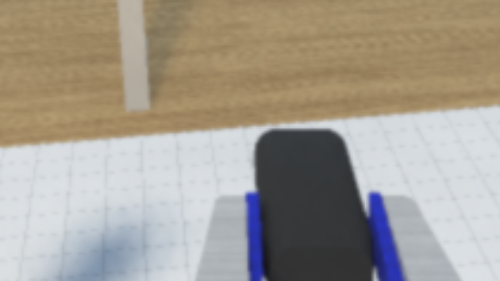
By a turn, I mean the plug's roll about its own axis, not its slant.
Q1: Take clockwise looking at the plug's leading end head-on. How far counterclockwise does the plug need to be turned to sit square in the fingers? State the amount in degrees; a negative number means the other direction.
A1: 0.0
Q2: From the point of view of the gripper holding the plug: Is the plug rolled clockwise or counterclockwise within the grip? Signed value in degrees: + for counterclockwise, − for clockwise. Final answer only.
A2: 0.0
